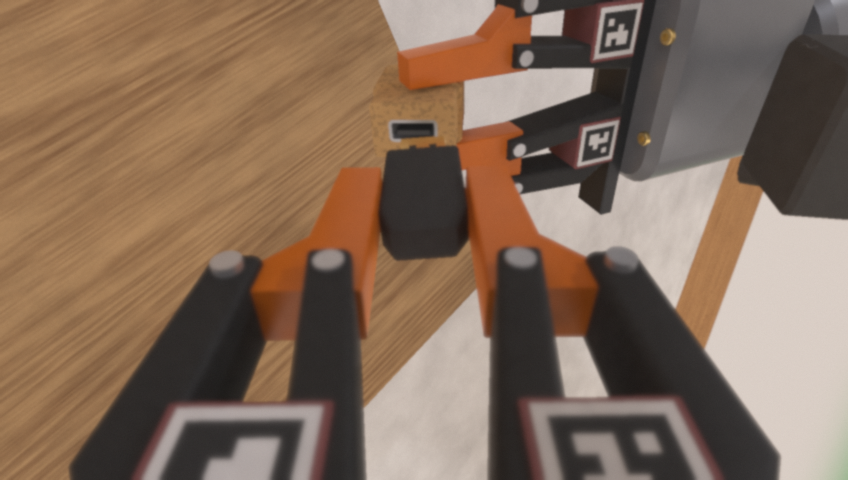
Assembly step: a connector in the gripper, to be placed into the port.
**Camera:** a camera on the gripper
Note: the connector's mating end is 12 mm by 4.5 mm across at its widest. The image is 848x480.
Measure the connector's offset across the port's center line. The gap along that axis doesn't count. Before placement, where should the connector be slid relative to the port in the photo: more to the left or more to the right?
It should be slid more to the left.

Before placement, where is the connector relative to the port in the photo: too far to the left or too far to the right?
It's too far to the right.

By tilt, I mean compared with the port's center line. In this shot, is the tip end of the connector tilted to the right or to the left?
It's tilted to the left.

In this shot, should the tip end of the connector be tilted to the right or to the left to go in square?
It should be tilted to the right.

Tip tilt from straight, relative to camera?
2.0° away from the camera.

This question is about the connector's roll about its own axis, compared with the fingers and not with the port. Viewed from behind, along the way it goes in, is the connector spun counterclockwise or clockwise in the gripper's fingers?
counterclockwise

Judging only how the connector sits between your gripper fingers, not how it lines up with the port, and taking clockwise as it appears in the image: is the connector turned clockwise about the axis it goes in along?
No

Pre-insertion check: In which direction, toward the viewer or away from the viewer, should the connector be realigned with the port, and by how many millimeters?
Away from the viewer, 1.2 mm
